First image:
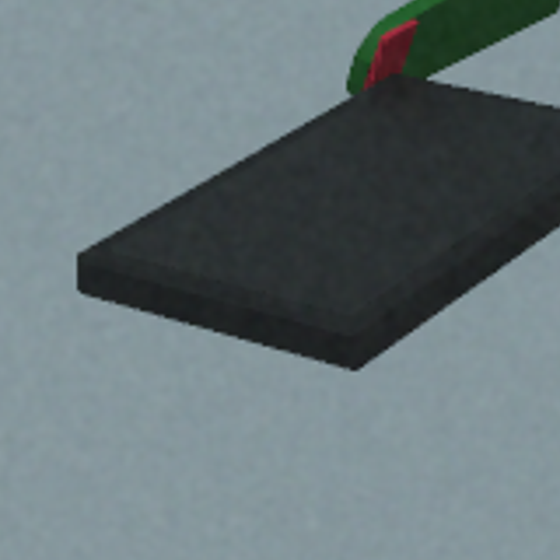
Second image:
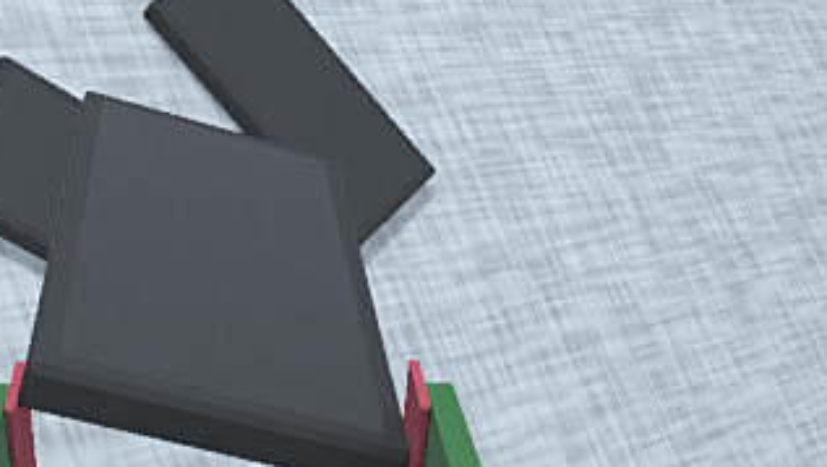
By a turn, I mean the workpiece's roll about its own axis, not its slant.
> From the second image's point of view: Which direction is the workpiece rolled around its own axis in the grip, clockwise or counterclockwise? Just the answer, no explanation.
clockwise
